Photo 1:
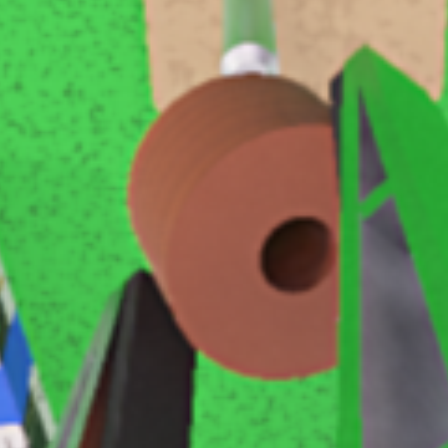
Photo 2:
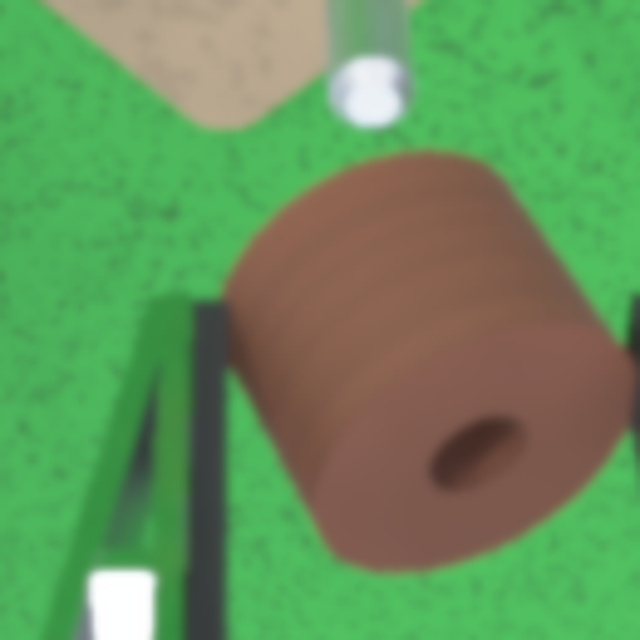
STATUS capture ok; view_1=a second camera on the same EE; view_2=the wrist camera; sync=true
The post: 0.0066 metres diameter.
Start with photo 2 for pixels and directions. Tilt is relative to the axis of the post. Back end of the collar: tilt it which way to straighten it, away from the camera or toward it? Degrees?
Toward the camera, 4°

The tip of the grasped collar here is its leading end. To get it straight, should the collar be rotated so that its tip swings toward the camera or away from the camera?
Away from the camera

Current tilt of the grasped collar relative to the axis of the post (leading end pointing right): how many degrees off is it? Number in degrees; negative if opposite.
-22

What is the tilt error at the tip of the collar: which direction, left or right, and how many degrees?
Left, 22°

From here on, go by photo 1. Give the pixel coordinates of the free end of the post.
[250, 75]

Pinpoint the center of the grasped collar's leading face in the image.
[241, 183]

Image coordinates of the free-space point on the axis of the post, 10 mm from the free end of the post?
[252, 124]

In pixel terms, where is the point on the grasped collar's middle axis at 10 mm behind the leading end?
[272, 222]

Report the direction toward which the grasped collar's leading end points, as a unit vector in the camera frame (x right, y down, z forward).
[-0.30, -0.18, 0.94]

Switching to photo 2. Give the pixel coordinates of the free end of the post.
[372, 104]

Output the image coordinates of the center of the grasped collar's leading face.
[369, 276]

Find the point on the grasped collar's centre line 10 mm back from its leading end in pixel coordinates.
[429, 374]

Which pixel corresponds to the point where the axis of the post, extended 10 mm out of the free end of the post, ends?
[378, 190]

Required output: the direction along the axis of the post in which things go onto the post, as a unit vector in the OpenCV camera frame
[-0.01, -0.70, 0.72]

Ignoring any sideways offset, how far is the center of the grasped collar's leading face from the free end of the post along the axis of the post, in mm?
19.9 mm

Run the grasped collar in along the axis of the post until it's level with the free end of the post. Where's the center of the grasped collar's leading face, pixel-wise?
[358, 97]

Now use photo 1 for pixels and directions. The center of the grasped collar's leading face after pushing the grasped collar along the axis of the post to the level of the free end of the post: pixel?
[239, 78]
